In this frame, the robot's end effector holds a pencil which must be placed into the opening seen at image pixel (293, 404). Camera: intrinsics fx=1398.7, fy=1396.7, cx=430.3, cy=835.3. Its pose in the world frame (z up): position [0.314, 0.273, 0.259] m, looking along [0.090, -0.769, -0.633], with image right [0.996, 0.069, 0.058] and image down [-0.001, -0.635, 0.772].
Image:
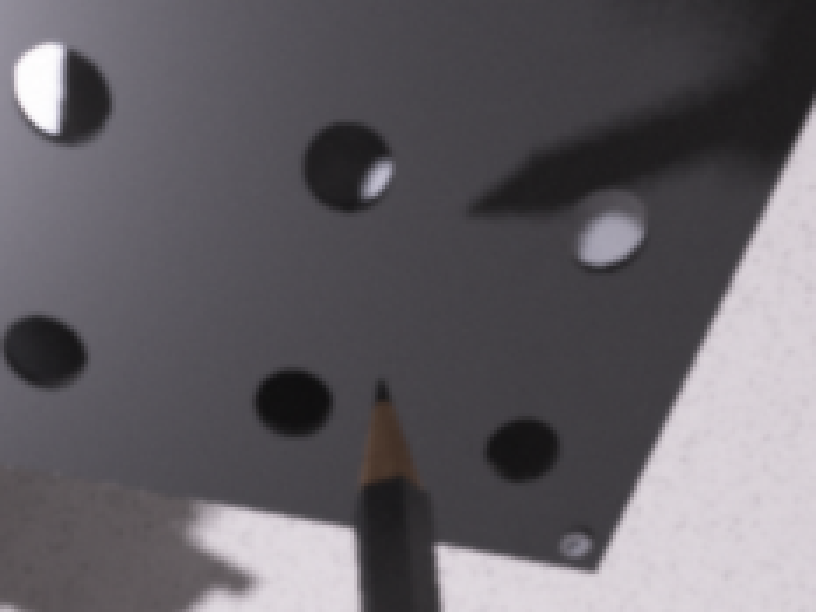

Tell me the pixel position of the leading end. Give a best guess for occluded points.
[381, 381]
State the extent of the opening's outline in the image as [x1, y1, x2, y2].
[253, 368, 333, 437]
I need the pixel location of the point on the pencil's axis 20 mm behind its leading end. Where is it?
[392, 516]
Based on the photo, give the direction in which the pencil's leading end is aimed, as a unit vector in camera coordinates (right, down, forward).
[-0.08, -0.85, 0.53]
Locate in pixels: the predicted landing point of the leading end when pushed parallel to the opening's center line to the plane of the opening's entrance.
[374, 271]
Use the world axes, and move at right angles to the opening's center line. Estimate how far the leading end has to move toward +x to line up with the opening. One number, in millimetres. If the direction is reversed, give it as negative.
-10
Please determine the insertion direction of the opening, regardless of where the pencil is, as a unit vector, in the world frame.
[0.00, 0.00, -1.00]
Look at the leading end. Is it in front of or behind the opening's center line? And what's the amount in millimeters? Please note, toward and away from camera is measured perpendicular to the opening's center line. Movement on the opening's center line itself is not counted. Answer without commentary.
18 mm in front
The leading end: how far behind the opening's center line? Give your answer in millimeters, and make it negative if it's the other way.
-18
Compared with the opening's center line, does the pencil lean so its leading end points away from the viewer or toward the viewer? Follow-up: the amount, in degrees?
7 degrees toward
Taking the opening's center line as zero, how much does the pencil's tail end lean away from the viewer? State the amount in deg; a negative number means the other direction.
7
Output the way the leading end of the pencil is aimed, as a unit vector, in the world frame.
[-0.03, 0.13, -0.99]
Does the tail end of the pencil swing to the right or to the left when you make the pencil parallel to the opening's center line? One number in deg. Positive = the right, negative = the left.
-1
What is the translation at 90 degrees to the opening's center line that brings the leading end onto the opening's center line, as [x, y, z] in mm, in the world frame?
[-9.6, -18.2, 0.0]
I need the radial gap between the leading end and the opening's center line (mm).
21
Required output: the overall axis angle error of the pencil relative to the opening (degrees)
7
